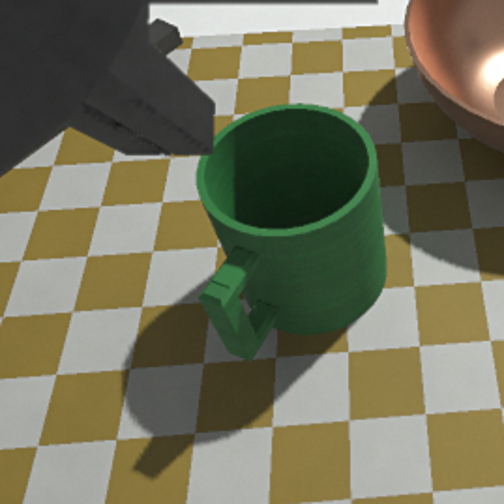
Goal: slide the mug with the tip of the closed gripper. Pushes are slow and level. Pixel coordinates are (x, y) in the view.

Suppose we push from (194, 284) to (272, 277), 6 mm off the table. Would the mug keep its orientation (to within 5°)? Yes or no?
Yes
